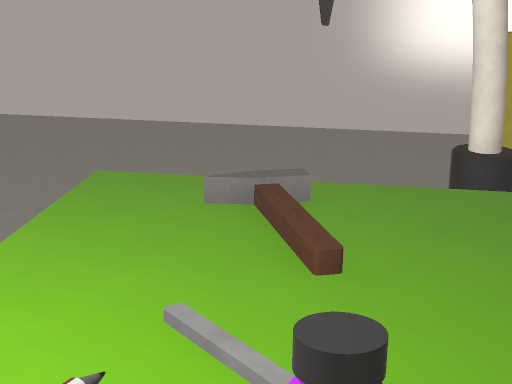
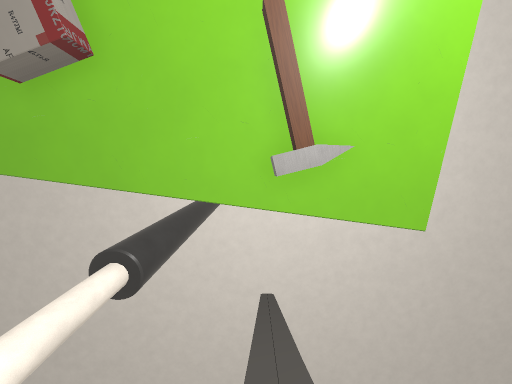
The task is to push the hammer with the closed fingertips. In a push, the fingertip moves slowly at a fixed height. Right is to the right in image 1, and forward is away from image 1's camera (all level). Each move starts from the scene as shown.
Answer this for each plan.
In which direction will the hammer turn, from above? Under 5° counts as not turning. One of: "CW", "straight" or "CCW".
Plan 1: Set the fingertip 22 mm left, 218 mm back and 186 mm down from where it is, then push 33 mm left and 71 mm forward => CW
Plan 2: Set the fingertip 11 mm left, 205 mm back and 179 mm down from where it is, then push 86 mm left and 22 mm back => CW
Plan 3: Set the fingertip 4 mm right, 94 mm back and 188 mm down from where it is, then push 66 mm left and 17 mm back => CCW
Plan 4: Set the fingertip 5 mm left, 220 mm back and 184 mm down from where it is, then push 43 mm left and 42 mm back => CW
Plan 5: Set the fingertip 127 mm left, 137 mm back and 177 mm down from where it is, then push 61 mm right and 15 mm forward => straight
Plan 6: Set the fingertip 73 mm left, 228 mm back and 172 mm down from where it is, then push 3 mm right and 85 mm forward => CCW
